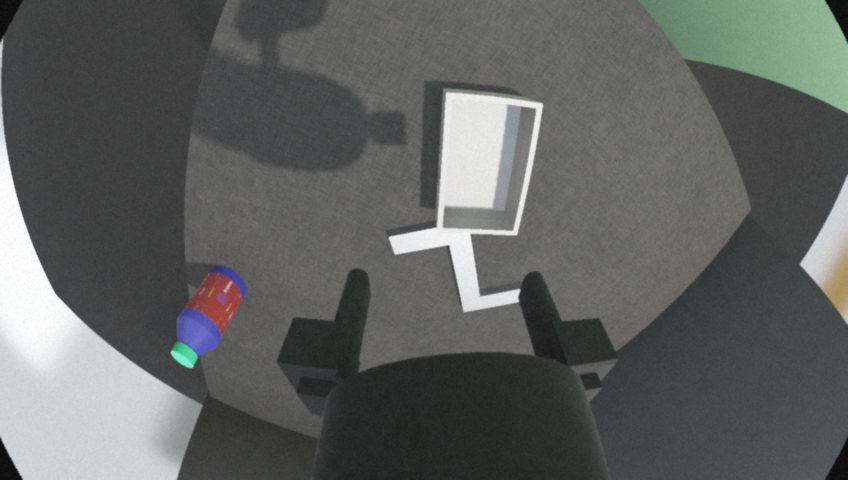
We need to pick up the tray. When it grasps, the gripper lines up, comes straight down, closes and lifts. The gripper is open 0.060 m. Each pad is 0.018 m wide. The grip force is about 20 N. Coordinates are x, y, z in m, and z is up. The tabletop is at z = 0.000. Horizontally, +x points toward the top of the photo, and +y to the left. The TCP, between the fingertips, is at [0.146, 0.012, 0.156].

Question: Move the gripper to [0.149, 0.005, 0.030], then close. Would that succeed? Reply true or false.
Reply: true
